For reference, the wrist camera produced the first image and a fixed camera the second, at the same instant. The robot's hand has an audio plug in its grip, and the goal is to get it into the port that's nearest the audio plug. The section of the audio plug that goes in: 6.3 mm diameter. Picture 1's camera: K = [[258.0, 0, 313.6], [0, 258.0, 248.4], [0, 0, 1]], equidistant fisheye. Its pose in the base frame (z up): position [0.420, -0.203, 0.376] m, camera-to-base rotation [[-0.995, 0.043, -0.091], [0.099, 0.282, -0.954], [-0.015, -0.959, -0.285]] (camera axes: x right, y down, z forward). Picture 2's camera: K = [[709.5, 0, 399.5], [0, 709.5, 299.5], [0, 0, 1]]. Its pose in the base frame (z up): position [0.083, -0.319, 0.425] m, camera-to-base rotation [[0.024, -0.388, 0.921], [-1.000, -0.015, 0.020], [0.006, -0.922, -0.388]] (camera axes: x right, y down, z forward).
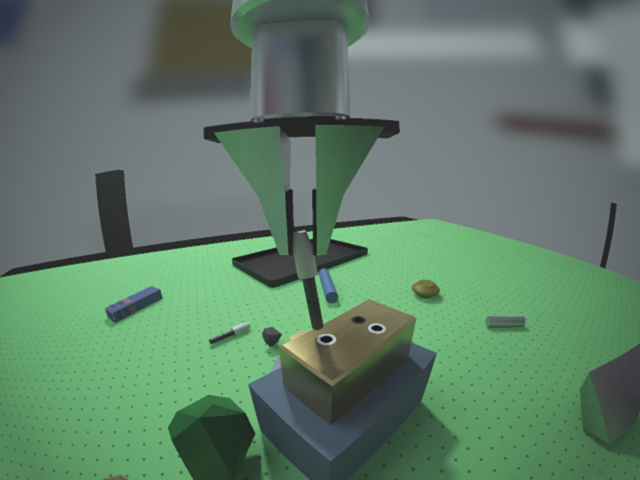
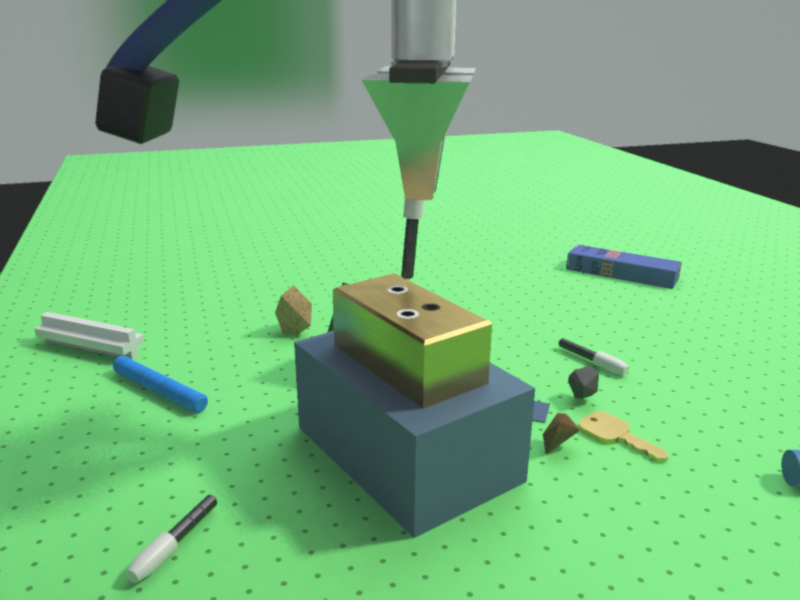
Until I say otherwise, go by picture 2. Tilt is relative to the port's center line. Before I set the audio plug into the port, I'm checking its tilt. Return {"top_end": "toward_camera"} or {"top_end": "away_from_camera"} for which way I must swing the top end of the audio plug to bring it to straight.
{"top_end": "toward_camera"}

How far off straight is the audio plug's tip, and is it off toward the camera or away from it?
8.5°, toward the camera

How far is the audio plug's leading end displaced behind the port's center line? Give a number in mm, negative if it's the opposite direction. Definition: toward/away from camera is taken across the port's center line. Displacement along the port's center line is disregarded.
3.8

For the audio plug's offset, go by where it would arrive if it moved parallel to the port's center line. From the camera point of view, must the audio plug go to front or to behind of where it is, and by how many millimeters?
To front, 3.8 mm

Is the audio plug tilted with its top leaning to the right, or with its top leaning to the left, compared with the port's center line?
right

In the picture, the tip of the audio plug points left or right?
left

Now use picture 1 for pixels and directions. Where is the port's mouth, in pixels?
(326, 339)

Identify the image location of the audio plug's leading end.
(318, 328)

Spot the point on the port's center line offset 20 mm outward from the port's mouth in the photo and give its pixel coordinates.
(326, 306)

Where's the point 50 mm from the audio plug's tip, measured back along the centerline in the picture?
(300, 234)

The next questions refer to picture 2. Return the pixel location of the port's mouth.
(397, 289)

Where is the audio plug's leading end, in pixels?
(407, 278)

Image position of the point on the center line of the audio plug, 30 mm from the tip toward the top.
(412, 217)

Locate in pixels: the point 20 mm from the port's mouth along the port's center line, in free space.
(397, 250)

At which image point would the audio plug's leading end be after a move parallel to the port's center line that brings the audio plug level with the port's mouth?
(406, 286)

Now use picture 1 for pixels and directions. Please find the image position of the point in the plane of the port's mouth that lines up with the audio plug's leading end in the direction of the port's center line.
(318, 335)
